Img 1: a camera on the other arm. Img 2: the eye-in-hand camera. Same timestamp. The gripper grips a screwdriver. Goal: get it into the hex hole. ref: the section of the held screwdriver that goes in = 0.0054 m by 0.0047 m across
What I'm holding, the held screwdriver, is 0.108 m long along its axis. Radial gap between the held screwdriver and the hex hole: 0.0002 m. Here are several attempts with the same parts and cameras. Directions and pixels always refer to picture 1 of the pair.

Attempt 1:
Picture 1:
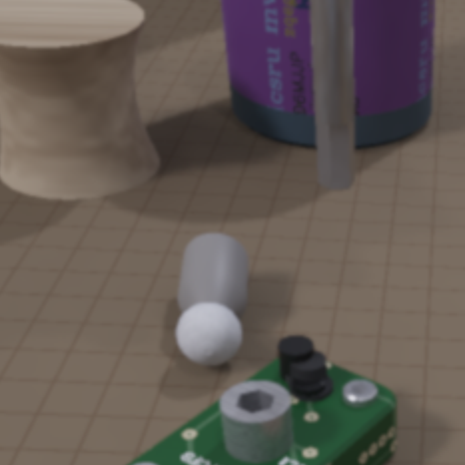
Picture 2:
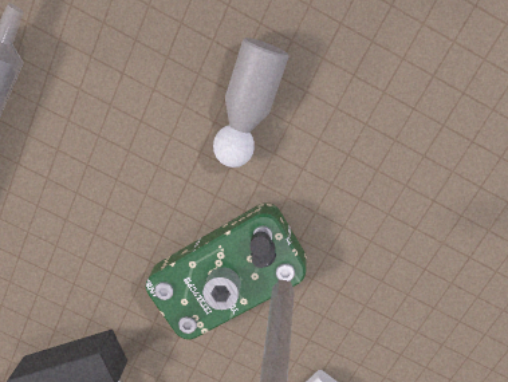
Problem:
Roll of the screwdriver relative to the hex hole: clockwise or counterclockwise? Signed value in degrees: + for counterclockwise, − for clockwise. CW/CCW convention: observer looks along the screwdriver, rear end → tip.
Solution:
-9
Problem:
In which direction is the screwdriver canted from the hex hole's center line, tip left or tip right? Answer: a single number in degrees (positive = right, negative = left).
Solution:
0
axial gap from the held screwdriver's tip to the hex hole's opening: 25.1 mm

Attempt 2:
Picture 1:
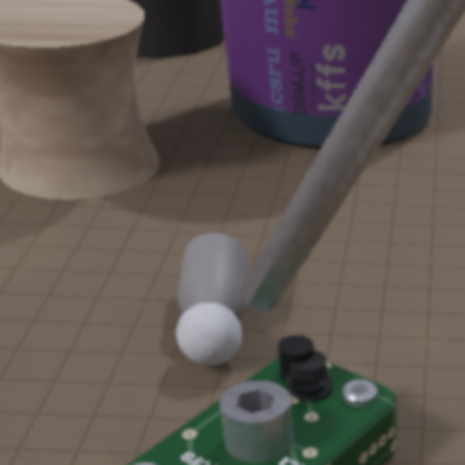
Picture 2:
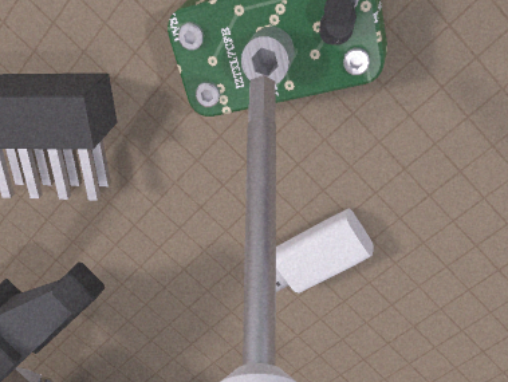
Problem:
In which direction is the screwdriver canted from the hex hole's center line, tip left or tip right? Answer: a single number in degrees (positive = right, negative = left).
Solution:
-23
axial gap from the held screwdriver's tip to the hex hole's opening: 16.0 mm

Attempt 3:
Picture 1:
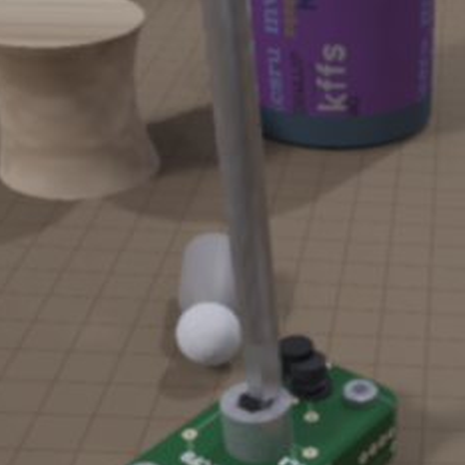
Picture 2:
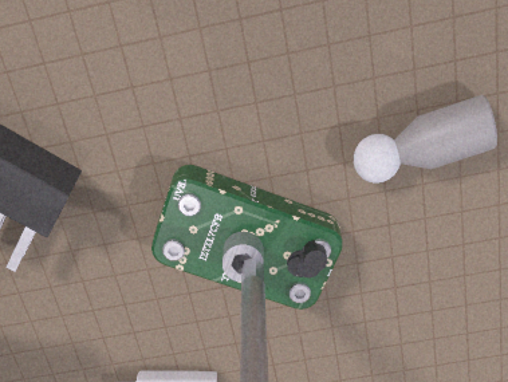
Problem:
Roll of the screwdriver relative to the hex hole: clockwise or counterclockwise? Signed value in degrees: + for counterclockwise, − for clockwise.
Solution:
4
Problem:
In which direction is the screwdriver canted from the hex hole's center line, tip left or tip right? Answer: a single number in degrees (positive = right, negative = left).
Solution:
1
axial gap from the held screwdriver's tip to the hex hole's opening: 0.2 mm

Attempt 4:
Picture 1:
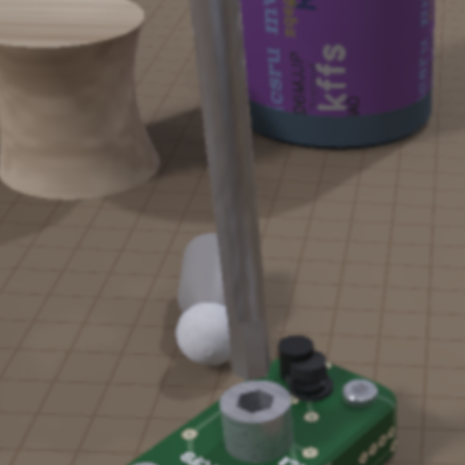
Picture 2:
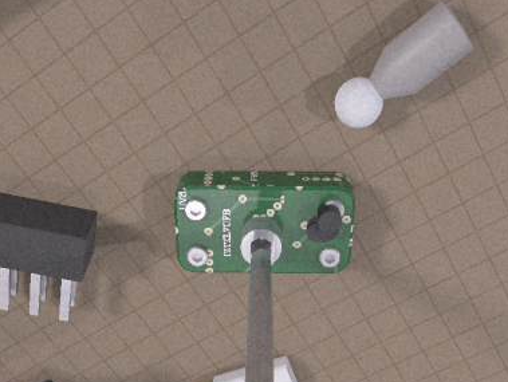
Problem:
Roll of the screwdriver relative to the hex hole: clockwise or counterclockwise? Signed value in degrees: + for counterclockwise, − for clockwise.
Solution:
0
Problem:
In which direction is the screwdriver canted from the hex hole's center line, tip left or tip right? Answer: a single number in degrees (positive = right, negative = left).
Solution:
0
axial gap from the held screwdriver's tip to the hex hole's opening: 5.3 mm
